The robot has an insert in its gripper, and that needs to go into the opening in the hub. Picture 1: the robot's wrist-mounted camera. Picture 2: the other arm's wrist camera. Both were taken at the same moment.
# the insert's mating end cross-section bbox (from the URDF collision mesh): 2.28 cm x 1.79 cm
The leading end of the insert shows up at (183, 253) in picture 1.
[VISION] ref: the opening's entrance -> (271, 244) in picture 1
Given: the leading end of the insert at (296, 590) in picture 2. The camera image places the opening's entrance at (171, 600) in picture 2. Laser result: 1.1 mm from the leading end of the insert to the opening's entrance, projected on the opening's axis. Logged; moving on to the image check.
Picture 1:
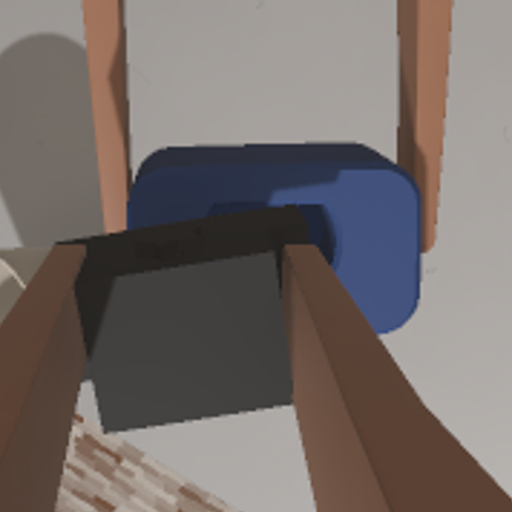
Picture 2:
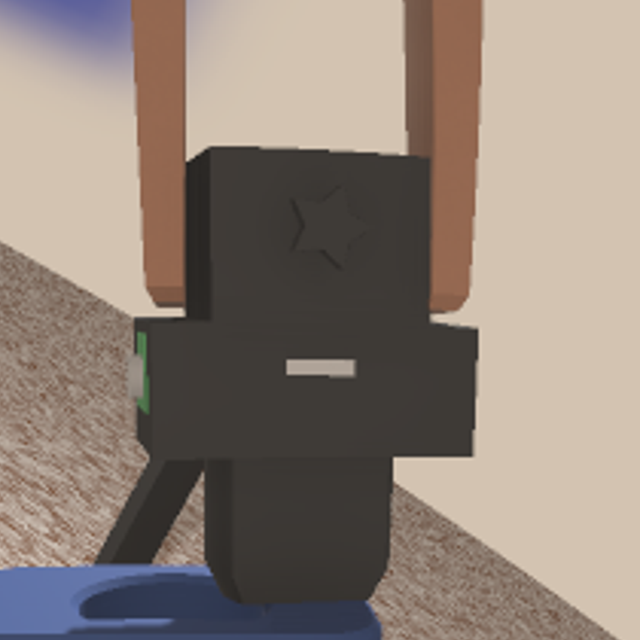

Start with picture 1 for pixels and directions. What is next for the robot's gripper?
Roll the insert 7 degrees clockwise, as seen from its back end. Move the insert 15 mm right and 2 mm up in the image. Then guide it straight in.
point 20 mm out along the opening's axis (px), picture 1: (282, 270)
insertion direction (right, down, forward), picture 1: [-0.01, -0.25, 0.97]
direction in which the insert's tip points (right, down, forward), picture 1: [-0.02, -0.25, 0.97]
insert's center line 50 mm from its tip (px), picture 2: (301, 181)
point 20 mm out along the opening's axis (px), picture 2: (172, 439)
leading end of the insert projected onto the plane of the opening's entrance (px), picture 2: (295, 598)
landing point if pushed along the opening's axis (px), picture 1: (183, 252)
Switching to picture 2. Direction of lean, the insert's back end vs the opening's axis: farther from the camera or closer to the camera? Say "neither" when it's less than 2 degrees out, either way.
neither
